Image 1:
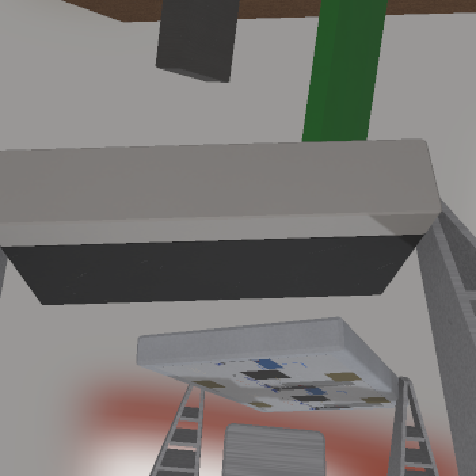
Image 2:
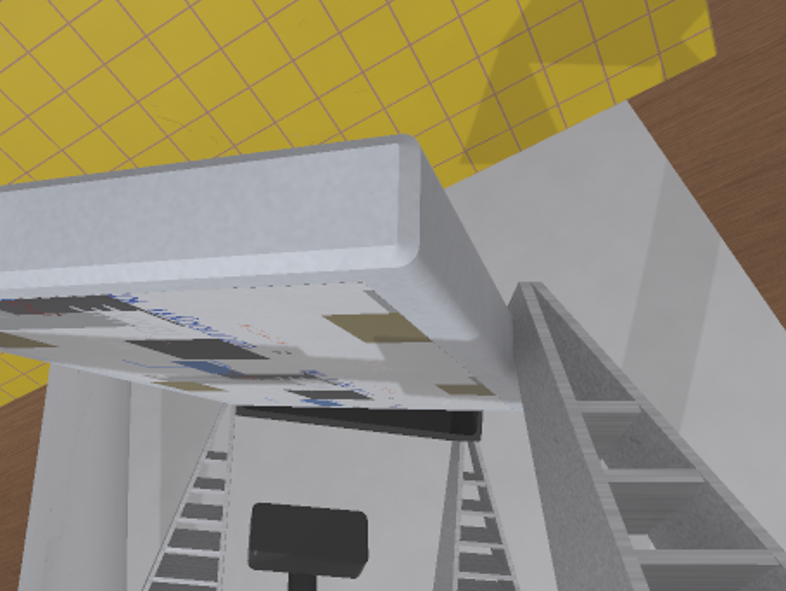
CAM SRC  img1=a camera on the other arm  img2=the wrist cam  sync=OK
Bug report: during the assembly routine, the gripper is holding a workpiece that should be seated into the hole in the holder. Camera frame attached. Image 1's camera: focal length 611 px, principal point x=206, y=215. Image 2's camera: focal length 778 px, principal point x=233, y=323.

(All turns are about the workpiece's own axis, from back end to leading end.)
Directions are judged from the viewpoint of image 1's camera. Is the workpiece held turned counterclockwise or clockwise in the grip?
Counterclockwise
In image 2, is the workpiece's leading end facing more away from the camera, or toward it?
Away
